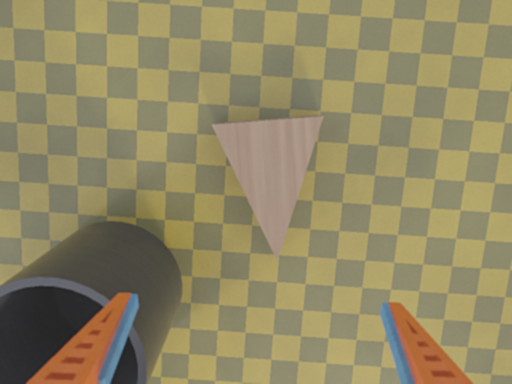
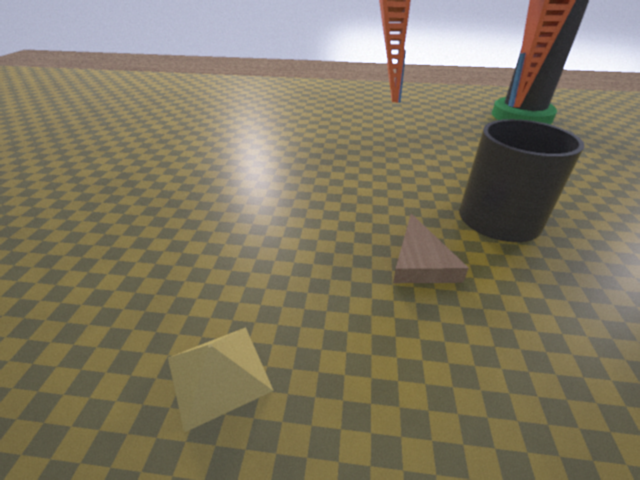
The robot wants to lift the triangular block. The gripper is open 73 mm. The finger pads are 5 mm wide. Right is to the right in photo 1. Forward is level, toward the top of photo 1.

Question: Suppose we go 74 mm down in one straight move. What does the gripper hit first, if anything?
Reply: Nothing
